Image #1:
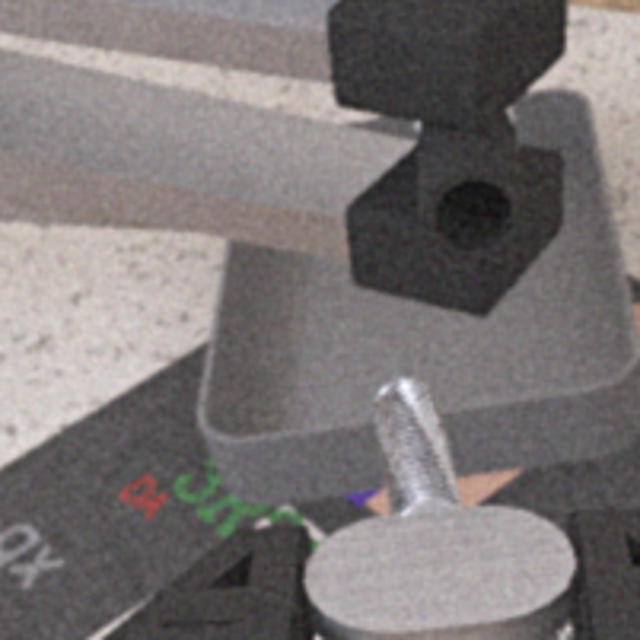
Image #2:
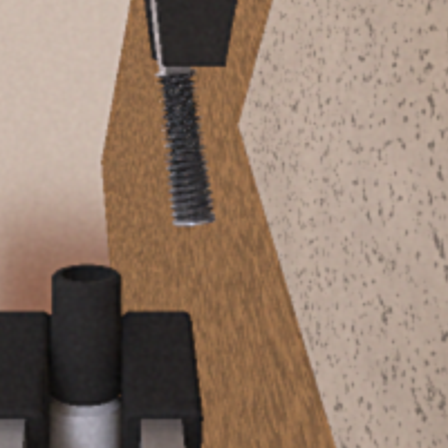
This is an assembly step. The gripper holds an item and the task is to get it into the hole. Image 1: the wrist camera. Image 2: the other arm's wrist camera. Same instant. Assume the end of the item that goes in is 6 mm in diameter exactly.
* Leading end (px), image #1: (405, 405)
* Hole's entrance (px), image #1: (473, 216)
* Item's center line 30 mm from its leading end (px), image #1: (447, 615)
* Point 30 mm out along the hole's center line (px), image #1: (493, 422)
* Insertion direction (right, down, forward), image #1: [-0.03, -0.65, 0.76]
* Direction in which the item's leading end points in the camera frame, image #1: [-0.13, -0.57, 0.81]
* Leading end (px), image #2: (194, 222)
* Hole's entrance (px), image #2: (86, 273)
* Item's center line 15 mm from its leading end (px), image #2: (180, 105)
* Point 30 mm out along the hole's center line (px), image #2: (87, 53)
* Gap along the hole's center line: 8.3 mm
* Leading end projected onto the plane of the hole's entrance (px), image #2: (195, 289)
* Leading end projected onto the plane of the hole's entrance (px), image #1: (405, 353)
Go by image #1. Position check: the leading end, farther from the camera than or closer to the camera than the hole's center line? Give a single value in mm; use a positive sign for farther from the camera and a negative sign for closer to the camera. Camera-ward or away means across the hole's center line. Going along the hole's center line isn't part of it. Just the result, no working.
14.3
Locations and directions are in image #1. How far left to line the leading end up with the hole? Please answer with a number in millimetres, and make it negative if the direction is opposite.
-6.9
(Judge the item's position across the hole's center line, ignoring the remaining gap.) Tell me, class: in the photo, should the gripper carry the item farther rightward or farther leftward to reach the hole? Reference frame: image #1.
It should carry it farther rightward.
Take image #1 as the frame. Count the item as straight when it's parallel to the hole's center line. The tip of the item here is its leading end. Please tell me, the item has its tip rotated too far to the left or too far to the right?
Too far to the left.
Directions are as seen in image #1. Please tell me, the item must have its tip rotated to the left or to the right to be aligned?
To the right.
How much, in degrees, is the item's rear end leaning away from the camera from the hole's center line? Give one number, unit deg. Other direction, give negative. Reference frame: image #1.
-5.8
